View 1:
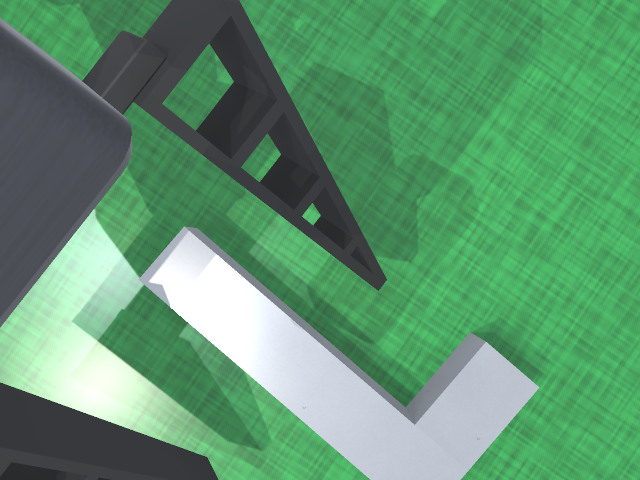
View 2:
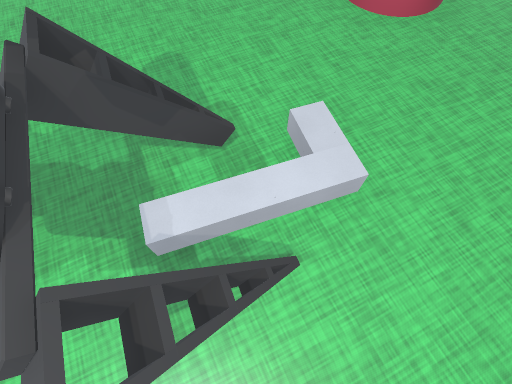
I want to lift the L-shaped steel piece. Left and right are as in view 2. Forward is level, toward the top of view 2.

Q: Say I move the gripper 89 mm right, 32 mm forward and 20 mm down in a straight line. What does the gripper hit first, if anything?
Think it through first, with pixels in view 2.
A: Path of the gripper's tip: (253, 193) to (383, 166)
Height above the table: 23 mm to 3 mm
After 43 mm, a finger hits the L-shaped steel piece at (296, 121).
Answer: The L-shaped steel piece
